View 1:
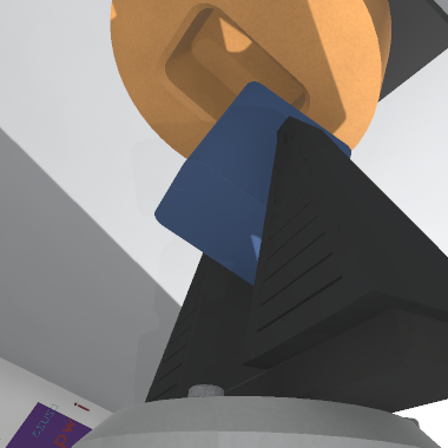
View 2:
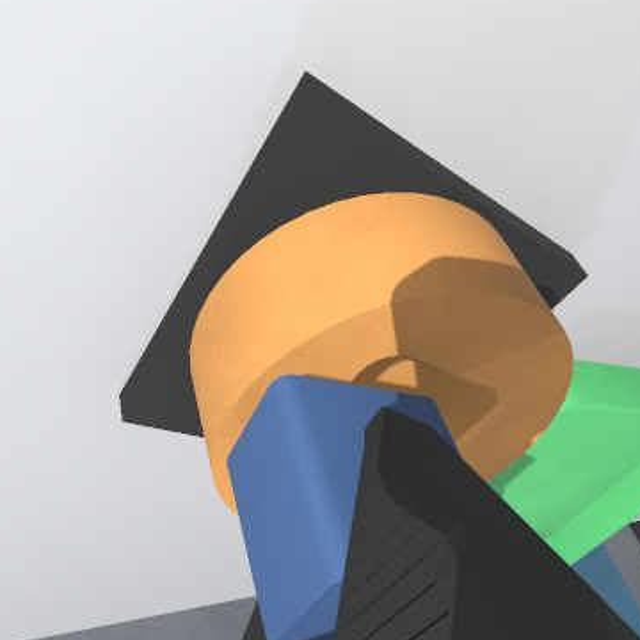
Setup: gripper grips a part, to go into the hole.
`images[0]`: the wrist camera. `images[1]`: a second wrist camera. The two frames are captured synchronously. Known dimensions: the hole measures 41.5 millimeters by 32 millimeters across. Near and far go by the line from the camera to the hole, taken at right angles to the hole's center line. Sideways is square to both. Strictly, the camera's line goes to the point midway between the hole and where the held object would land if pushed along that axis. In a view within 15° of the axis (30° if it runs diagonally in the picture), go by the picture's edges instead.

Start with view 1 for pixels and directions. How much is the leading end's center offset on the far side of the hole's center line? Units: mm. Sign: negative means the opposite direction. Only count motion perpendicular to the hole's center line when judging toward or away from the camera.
2.5

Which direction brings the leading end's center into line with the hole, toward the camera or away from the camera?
toward

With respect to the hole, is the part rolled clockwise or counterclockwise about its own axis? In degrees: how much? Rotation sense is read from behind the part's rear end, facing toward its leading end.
counterclockwise, 8°

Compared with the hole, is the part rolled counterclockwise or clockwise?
counterclockwise

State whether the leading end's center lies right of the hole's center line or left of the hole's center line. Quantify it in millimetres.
right, 23.0 mm

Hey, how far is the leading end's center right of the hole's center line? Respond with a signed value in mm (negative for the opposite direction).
23.0
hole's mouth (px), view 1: (229, 87)
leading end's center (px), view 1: (280, 143)
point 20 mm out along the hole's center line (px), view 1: (202, 119)
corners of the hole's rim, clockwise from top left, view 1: (203, 1), (311, 100), (250, 155), (156, 74)
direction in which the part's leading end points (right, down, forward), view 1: [0.33, -0.58, 0.75]
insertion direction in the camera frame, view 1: [0.33, -0.58, 0.75]
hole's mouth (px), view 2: (405, 427)
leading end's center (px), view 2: (332, 433)
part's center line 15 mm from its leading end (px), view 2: (353, 495)
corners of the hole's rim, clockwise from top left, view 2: (383, 356), (511, 402), (421, 479), (294, 454)
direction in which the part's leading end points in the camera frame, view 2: [-0.27, -0.81, 0.52]
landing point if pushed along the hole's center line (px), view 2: (324, 409)
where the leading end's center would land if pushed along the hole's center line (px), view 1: (286, 133)
